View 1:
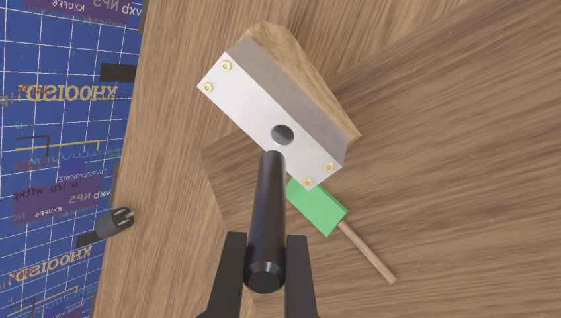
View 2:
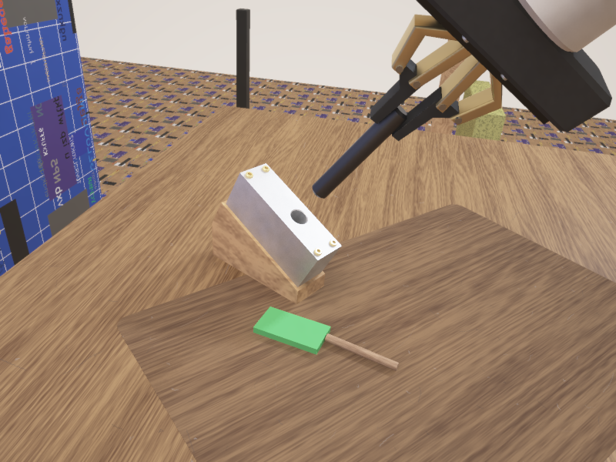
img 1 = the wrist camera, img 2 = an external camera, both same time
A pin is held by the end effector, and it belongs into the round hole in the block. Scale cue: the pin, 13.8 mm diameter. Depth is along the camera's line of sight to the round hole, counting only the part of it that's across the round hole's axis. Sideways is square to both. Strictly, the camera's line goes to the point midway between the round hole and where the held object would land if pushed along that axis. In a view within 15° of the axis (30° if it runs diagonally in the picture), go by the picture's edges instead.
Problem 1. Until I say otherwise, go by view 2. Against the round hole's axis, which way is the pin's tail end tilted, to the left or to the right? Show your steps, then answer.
Tip at (317, 192)
50 mm back along its center line: (362, 148)
If it were straight, that would be at (347, 145)
The difference has a component of 14.1 px to the right
At about 1.43 px/mm, that's 14.1 / 1.43 = 9.9 mm
Its tail end leans asin(9.9 / 50) = 11° that way, so its tip points to the left
Answer: right
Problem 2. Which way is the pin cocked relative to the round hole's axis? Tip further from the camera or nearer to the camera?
nearer
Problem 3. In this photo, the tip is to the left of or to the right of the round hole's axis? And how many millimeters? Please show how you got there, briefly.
Tip at (317, 192), round hole at (299, 216)
Gap along the axis ≈ 29.4 mm
Pushed straight in, it lands at (302, 217)
Its miss has a component of 2.8 px to the right
Scale that way ≈ 1.25 px/mm
Offset = 2.8 / 1.25 = 2.2 mm
Answer: 2.2 mm right
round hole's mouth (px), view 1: (282, 135)
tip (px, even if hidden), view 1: (272, 160)
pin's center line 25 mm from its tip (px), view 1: (271, 183)
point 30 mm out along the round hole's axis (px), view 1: (267, 161)
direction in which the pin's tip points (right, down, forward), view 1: [0.01, -0.43, 0.90]
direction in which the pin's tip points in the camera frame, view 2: [-0.62, 0.59, 0.52]
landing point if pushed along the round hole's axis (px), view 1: (286, 135)
